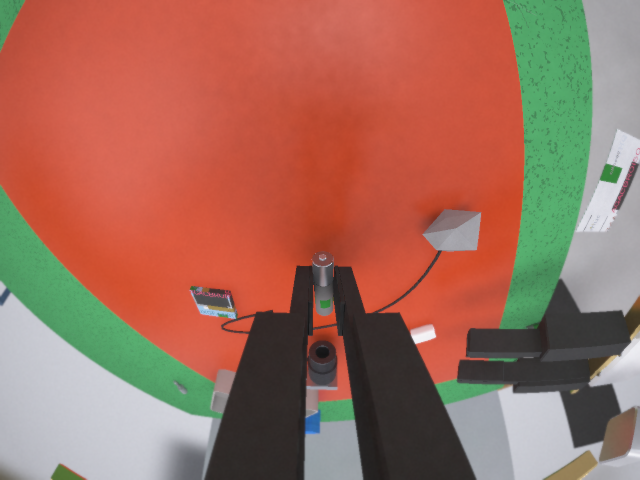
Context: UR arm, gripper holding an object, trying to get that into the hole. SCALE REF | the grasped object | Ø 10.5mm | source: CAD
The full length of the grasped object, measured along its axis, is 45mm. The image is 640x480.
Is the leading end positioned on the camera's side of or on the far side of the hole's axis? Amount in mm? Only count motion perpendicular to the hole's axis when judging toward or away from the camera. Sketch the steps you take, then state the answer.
Leading end at (324, 308), hole at (322, 351)
Gap along the axis ≈ 71.4 mm
Pushed straight in, it lands at (323, 357)
Its miss has a component of 5.5 px towards the camera
Scale that way ≈ 1.08 px/mm
Offset = 5.5 / 1.08 = 5.1 mm
Final answer: camera's side, 5.1 mm

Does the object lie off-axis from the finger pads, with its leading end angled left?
no

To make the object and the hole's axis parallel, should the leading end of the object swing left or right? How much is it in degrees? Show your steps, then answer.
Leading end at (324, 308)
30 mm back along its center line: (323, 277)
If it were straight, that would be at (324, 275)
The difference has a component of 1.4 px left
At about 1.95 px/mm, that's 1.4 / 1.95 = 0.7 mm
Its tail end leans asin(0.7 / 30) = 1° that way, so its leading end points right
Final answer: left, 1 degree
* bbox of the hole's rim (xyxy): [315, 346, 329, 357]
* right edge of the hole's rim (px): (329, 351)
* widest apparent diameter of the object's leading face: 17 px
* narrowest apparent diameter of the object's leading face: 14 px
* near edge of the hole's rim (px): (322, 357)
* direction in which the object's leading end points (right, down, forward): [0.03, 0.73, 0.68]
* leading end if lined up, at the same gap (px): (322, 301)
